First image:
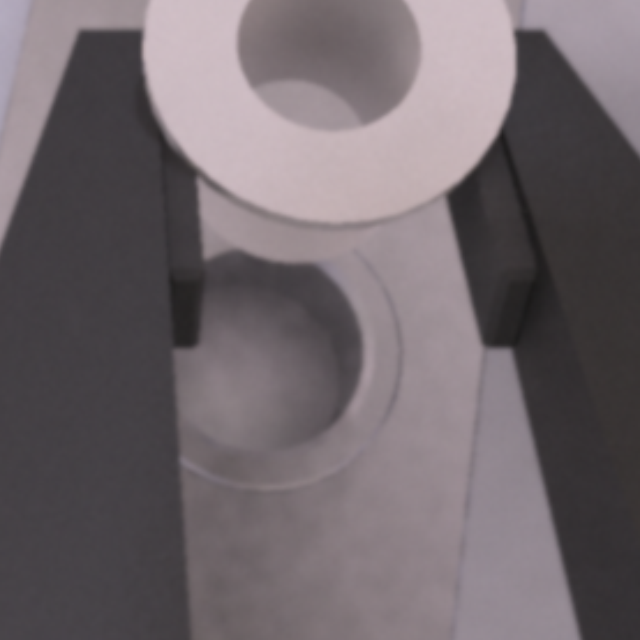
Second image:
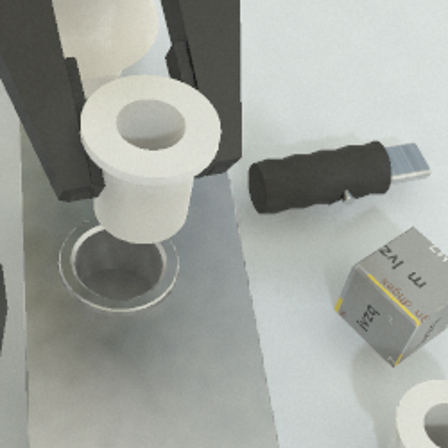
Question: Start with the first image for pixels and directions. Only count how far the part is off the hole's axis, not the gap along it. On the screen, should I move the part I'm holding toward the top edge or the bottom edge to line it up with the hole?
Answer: bottom
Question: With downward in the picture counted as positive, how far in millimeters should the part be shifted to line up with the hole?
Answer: +9.3 mm
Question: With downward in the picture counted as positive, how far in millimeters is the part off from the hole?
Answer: -9.3 mm
